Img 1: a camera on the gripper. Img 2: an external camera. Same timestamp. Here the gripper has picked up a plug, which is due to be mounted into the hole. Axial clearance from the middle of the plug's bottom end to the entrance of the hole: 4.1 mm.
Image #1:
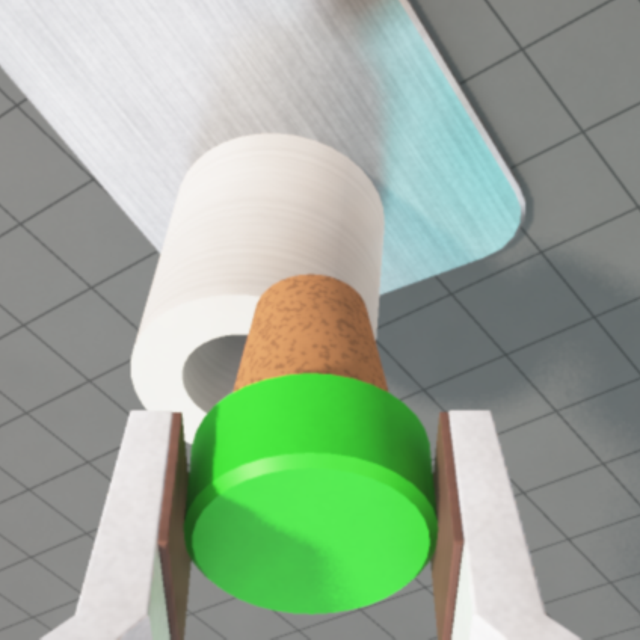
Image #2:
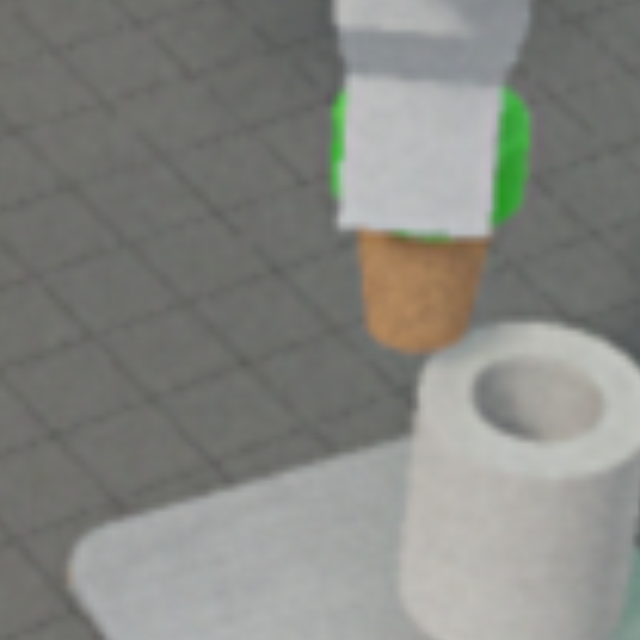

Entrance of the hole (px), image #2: [537, 398]
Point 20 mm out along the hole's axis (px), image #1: [229, 505]
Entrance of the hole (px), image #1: [250, 383]
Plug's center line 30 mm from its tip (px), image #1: [310, 517]
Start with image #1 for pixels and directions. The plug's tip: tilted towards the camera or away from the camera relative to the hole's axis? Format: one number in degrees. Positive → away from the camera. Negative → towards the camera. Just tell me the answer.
2
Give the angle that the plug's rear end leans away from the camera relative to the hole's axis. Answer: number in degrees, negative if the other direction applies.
-2
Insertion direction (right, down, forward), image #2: [-0.11, 0.71, 0.70]
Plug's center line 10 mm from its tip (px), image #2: [421, 262]
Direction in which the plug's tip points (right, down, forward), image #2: [-0.08, 0.78, 0.63]
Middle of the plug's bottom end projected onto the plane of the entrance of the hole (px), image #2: [414, 347]
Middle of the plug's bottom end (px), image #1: [310, 316]
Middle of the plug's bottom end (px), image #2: [417, 324]
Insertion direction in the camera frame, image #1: [0.09, -0.63, 0.77]
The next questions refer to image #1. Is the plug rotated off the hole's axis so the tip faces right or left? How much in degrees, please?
Left, 5°
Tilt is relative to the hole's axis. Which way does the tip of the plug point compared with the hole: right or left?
Left
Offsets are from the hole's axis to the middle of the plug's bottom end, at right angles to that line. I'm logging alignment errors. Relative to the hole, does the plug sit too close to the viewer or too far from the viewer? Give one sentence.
It sits too close to the viewer.
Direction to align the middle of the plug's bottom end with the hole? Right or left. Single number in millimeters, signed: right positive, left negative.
-6.3
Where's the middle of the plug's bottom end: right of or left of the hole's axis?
Right
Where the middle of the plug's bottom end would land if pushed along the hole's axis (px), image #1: [313, 294]
